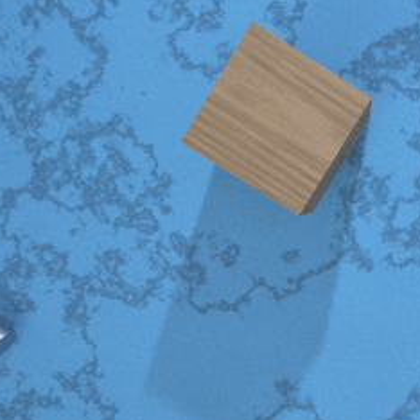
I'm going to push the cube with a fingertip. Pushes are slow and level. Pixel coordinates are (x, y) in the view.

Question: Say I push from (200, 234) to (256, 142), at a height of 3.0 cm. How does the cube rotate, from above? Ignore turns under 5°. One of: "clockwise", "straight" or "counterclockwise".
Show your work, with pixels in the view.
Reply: In the view, it goes mostly up.
The center of mass is at (286, 129).
The push's line passes left of the center of mass.
Pushing up, left of the center of mass, turns it clockwise.
Answer: clockwise
